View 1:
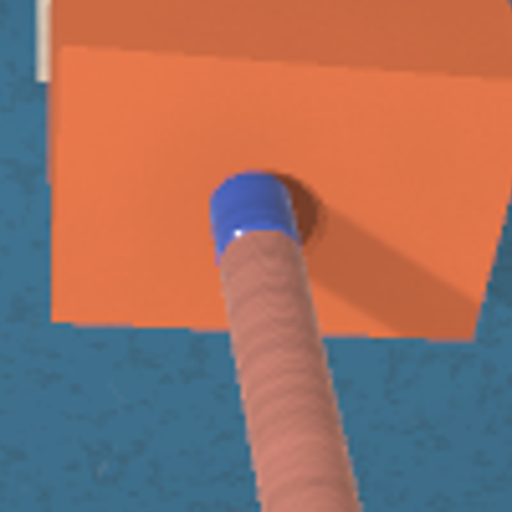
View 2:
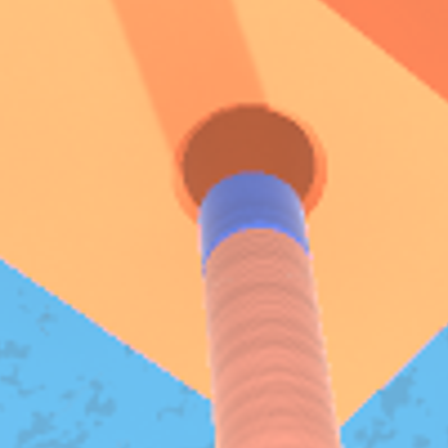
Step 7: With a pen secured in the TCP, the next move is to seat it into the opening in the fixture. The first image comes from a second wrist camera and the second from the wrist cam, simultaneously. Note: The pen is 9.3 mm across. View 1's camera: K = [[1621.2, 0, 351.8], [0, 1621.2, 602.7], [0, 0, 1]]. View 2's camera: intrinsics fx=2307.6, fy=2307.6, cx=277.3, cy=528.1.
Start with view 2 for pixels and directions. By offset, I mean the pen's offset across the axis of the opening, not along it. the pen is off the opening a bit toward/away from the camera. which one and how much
away, 4.0 mm

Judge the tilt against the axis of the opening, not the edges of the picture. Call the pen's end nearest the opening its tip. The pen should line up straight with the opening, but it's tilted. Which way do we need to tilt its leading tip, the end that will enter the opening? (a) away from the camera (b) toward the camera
b
